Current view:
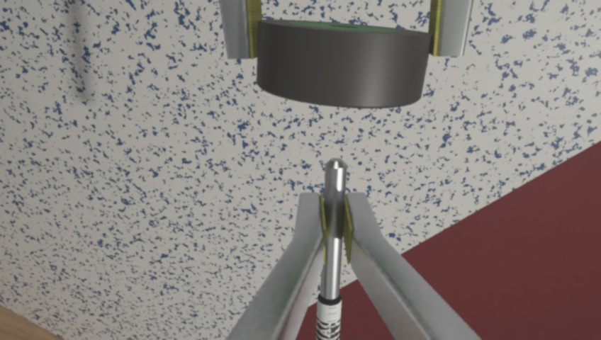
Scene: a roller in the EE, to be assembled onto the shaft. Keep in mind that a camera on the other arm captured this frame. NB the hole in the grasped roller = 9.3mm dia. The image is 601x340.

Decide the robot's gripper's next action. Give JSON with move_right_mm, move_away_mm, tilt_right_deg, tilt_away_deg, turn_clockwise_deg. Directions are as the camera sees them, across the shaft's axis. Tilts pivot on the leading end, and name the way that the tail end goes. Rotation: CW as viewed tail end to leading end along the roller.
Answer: {"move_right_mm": 0.8, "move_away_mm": -1.7, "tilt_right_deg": -3, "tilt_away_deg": 0, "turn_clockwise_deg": 0}

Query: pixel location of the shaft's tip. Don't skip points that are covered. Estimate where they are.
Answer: [336, 159]

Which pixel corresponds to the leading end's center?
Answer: [337, 89]

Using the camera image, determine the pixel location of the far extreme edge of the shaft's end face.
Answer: [336, 157]

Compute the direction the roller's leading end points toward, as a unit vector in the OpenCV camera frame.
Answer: [-0.07, 0.92, 0.38]

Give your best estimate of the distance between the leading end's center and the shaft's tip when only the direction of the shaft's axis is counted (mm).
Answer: 24.8

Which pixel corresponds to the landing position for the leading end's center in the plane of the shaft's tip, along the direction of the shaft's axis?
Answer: [334, 158]

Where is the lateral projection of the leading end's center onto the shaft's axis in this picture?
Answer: [339, 90]
